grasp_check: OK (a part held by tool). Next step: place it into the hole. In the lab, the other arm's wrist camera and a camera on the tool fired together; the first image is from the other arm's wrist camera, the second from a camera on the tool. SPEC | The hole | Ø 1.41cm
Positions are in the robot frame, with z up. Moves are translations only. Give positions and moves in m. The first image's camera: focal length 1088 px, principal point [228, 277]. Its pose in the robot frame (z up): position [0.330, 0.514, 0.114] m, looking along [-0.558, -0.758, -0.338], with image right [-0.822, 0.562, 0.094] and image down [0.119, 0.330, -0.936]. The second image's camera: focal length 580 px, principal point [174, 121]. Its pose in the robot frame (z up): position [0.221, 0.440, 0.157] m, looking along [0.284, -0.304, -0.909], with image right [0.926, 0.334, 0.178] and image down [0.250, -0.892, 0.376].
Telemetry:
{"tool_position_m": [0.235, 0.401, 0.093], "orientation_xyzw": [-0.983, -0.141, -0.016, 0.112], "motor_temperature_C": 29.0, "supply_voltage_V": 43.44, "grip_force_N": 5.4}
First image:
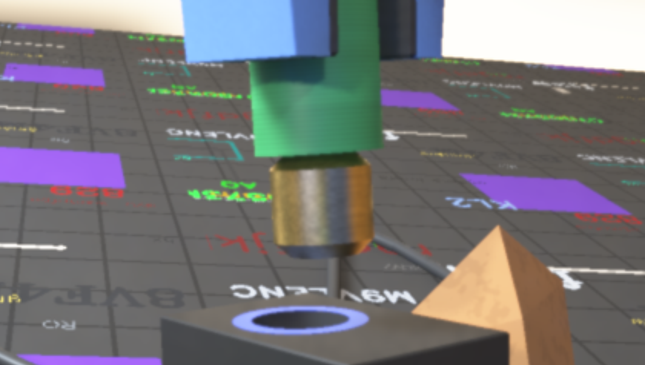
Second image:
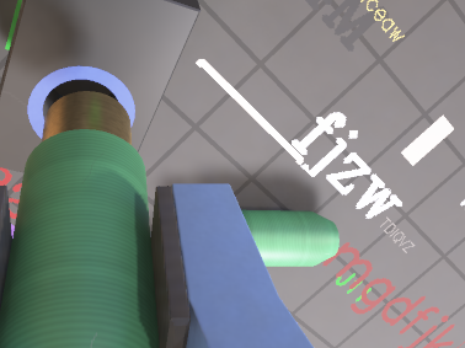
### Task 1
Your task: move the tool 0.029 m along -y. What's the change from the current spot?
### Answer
[0.000, -0.029, 0.000]
